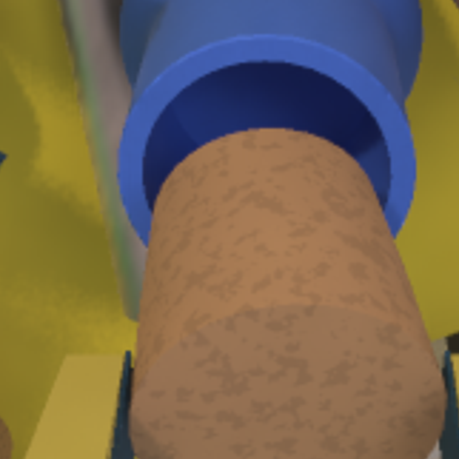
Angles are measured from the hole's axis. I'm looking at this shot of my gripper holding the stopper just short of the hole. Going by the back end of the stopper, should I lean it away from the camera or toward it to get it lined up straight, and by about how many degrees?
Toward the camera, 8.8°
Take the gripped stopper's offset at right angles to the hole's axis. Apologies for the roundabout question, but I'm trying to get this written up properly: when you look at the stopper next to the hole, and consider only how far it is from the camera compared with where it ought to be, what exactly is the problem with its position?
It's too far from the camera
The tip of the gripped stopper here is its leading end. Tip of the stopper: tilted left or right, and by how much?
Left by 5.3°
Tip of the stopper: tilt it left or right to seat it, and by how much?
Right by 5.3°
